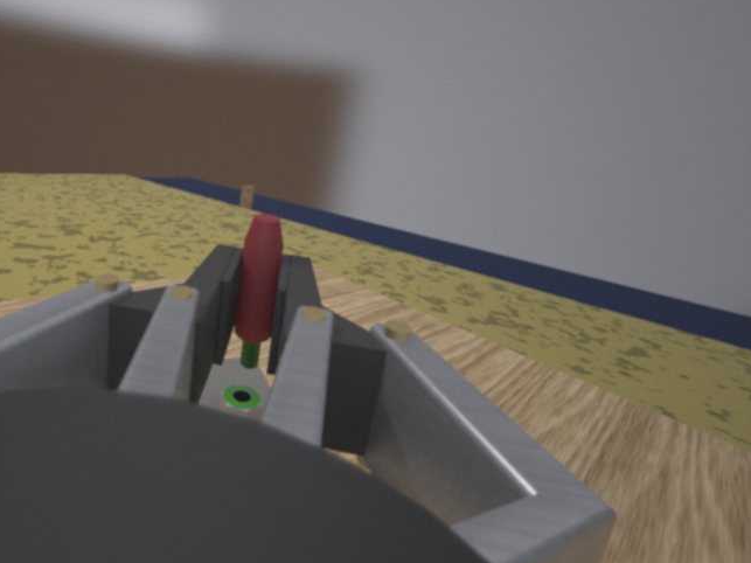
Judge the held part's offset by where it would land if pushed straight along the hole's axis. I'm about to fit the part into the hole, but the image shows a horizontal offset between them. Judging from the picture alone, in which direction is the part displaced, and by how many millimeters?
Right, 0.6 mm.

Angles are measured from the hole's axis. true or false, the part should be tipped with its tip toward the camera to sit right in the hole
true

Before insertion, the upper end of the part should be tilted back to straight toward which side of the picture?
Right
